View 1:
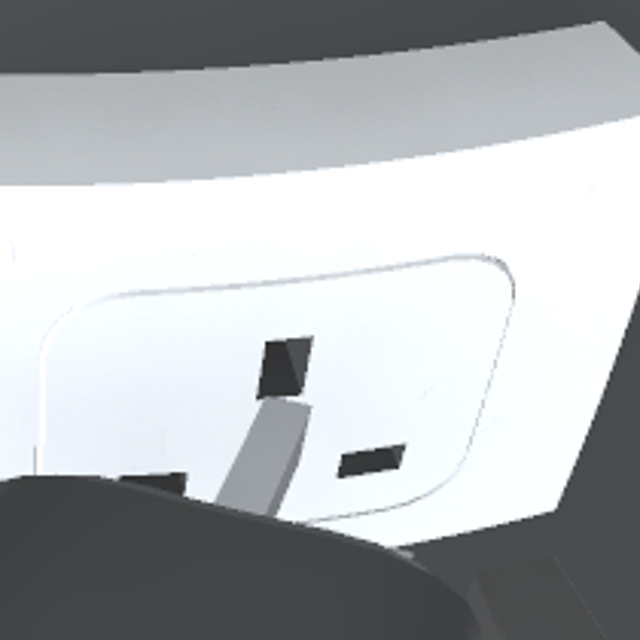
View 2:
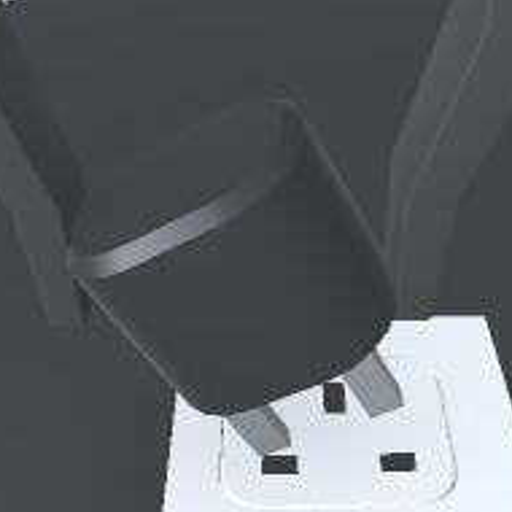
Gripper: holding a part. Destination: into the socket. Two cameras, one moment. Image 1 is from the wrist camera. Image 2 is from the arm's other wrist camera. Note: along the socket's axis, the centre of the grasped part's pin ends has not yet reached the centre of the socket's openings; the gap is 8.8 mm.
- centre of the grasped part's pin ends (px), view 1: [274, 475]
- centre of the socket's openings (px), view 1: [275, 419]
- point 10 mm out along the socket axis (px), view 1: [295, 493]
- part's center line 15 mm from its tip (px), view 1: [215, 598]
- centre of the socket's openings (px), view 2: [336, 425]
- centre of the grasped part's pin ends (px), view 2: [327, 387]
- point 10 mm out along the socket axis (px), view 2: [338, 389]
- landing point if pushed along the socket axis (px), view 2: [326, 419]
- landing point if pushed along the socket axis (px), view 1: [256, 410]

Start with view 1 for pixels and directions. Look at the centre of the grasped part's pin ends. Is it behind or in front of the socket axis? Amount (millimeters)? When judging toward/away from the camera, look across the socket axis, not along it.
in front, 2 mm

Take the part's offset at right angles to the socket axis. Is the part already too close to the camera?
Yes

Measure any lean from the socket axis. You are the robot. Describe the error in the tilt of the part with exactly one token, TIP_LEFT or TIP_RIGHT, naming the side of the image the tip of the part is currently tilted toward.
TIP_RIGHT

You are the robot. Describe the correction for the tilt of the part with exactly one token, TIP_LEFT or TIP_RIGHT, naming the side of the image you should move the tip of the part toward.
TIP_LEFT

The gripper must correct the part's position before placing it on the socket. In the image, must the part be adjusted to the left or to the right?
To the right

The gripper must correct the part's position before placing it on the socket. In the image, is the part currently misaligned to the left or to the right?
To the left

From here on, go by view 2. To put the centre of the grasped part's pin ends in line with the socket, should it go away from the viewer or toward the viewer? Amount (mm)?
toward, 2 mm

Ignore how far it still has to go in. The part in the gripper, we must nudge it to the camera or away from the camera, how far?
To the camera, 2 mm.
